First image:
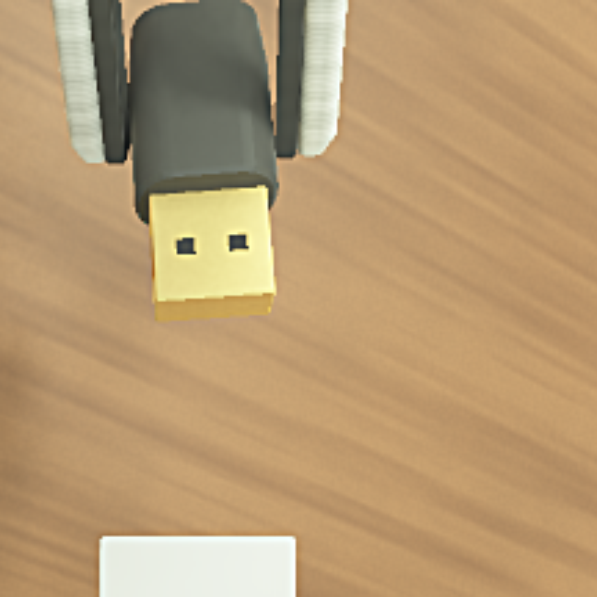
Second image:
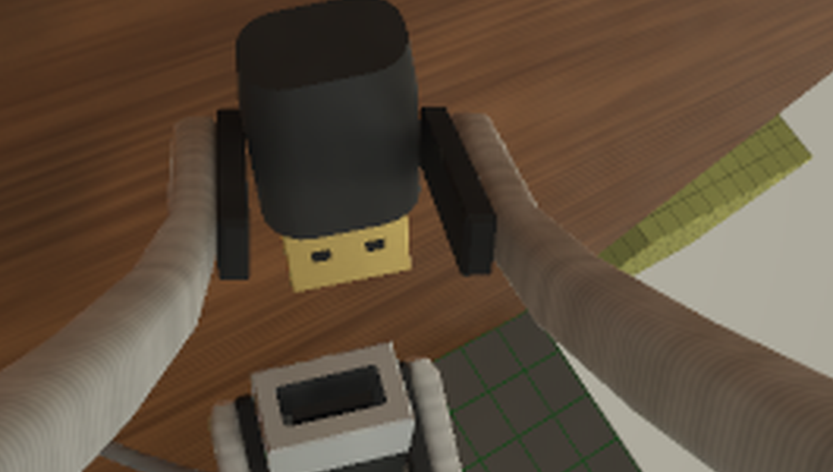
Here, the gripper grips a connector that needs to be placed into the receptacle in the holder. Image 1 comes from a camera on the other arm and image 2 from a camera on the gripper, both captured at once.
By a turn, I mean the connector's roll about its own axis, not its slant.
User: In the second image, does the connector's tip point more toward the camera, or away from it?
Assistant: Away

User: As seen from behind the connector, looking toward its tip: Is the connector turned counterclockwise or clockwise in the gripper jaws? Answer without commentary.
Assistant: Counterclockwise

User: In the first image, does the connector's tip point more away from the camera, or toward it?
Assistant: Toward
